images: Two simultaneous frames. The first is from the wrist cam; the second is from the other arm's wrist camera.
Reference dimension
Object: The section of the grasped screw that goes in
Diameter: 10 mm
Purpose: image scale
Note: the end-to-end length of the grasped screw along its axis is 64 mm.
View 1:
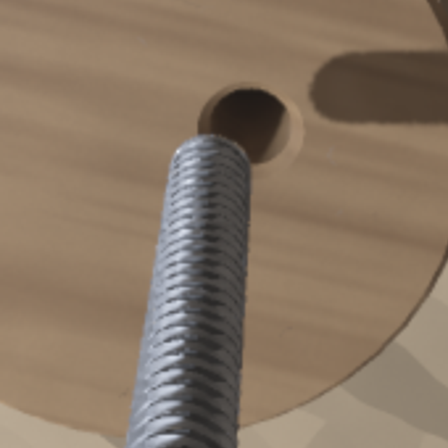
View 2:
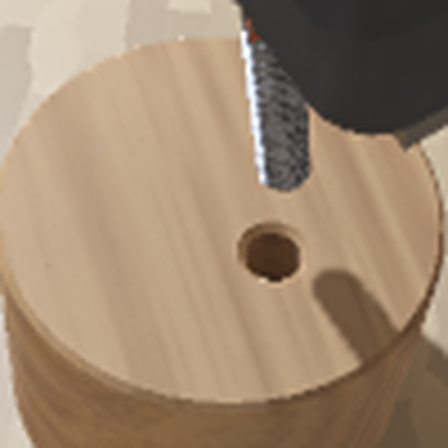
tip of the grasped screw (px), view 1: (211, 167)
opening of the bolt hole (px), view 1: (250, 131)
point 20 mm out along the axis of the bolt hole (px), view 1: (252, 204)
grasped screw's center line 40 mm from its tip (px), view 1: (183, 431)
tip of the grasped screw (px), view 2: (284, 171)
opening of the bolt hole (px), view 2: (273, 252)
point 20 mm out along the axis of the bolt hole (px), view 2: (283, 191)
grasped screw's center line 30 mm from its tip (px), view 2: (276, 70)
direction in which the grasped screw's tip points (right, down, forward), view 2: [0.16, 0.55, 0.82]
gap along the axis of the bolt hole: 17.9 mm
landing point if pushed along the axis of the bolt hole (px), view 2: (276, 226)
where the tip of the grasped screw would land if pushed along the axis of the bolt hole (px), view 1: (213, 106)
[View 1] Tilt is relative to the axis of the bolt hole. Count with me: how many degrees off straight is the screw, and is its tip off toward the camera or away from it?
7.8 degrees, toward the camera.
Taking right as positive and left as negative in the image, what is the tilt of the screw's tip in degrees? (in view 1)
2.6°
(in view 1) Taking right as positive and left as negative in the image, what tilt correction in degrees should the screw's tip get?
-2.6°
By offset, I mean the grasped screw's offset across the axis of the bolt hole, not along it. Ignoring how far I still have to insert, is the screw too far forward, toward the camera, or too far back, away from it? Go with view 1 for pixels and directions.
It's too far forward.
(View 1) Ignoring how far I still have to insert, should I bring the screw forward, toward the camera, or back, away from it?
I should bring it back.
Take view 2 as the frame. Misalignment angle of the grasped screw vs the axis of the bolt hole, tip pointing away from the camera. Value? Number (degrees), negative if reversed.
3.0
